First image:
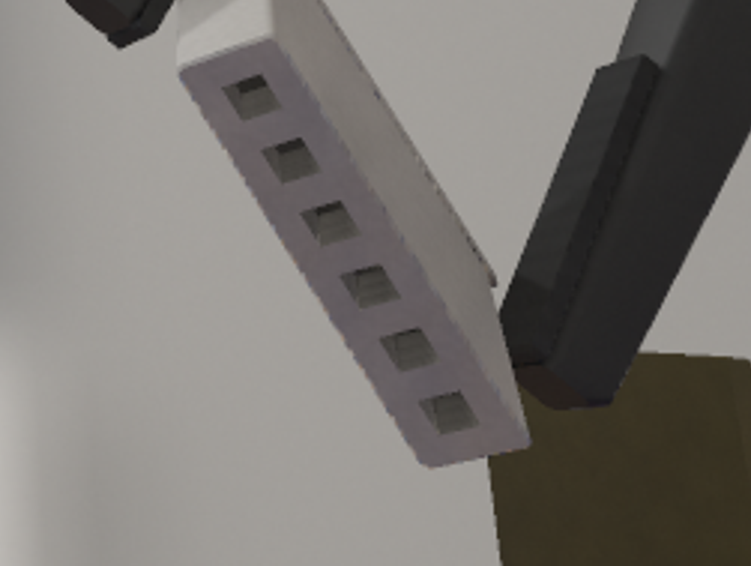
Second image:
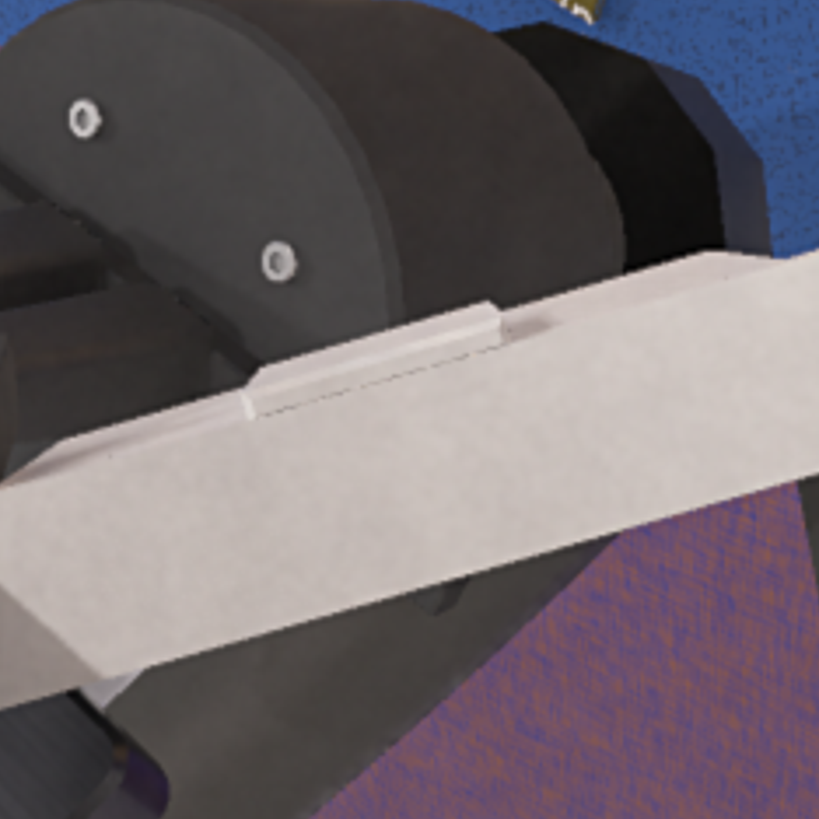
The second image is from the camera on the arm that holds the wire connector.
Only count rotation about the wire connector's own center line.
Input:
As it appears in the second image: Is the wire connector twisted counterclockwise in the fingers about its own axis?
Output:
Yes
